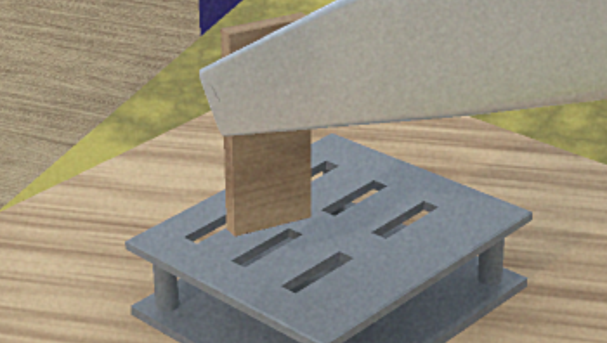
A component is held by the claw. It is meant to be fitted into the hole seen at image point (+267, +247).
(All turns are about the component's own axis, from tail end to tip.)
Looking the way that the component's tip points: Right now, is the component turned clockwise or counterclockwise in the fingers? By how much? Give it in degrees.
18° clockwise
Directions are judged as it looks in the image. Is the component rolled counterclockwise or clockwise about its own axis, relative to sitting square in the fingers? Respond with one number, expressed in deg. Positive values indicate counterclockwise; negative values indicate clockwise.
-18
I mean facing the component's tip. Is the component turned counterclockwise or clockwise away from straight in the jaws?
counterclockwise
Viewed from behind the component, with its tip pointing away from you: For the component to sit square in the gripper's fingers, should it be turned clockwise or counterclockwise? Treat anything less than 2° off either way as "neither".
counterclockwise
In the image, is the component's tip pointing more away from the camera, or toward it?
away
